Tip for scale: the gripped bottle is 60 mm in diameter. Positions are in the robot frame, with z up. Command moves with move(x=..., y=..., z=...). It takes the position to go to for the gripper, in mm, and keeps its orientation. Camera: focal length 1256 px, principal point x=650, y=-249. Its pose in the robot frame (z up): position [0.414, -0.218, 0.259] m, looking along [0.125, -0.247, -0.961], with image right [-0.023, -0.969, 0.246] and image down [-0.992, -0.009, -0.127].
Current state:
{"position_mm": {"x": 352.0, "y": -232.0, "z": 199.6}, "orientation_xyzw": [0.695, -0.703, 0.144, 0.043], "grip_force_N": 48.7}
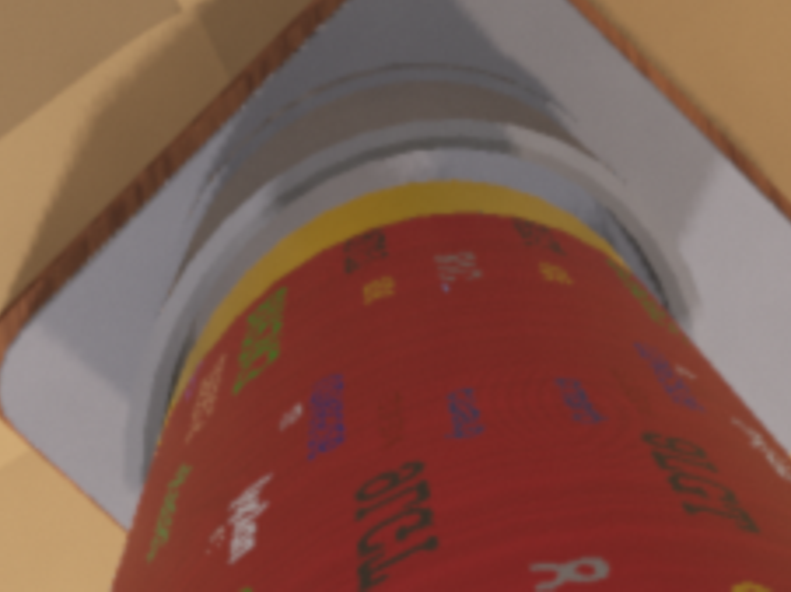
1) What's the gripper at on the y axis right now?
-232.0

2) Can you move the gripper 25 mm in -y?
move(x=352.0, y=-257.0, z=199.6)

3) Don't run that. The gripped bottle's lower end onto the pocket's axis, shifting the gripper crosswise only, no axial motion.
move(x=348.3, y=-234.0, z=199.6)
